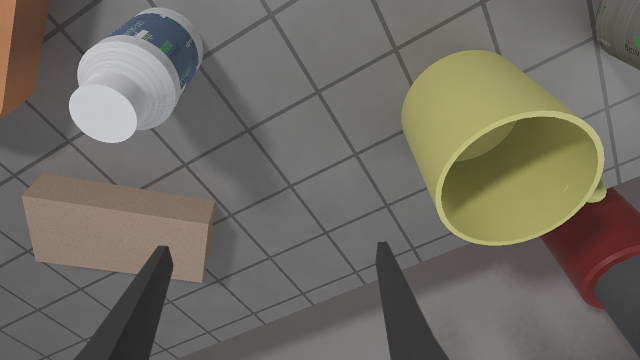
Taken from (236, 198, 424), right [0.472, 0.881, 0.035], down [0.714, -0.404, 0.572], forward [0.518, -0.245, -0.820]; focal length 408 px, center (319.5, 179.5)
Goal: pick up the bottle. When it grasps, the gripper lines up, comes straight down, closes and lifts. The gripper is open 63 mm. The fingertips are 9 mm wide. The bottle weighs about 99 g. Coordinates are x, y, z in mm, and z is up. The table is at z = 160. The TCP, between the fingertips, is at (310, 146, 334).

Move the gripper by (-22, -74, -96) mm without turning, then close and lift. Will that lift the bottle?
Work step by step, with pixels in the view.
Open fingertips: (79, 144) and (202, 143)
Their height above the table: 77 mm
Way in: clear.
Between the pads: nothing. They close 6 mm to the side of it.
Answer: No.
